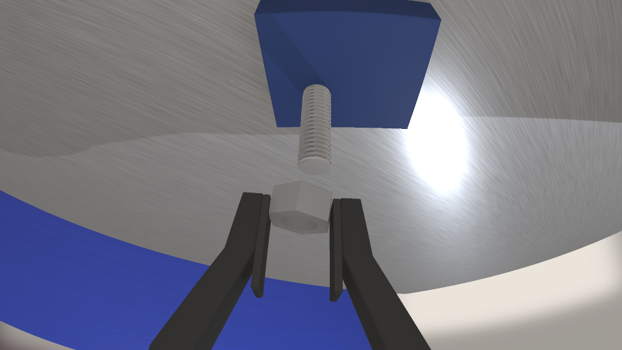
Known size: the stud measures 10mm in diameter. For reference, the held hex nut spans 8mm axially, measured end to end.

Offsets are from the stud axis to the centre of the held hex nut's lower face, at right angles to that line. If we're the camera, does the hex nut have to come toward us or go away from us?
toward us
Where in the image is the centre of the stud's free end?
(314, 167)
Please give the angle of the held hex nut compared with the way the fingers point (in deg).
10.9 degrees
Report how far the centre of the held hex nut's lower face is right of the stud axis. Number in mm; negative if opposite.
-2.6
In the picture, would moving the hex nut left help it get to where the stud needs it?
No
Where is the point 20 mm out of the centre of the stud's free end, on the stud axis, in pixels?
(311, 233)
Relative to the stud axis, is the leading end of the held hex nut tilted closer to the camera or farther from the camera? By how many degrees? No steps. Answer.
0.0 degrees
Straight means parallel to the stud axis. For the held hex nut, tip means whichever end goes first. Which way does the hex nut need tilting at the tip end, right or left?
Left
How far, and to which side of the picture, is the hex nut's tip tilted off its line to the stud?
6.6° to the right
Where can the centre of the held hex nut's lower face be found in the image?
(303, 196)
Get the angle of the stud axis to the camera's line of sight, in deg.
58.1 degrees
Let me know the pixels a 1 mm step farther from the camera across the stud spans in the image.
1.8
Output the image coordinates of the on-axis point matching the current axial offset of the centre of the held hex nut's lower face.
(313, 191)
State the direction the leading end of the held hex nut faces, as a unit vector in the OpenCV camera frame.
[0.15, -0.85, 0.50]
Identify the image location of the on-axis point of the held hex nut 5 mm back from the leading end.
(300, 212)
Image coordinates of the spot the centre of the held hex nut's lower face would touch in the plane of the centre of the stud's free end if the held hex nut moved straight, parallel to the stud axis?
(305, 172)
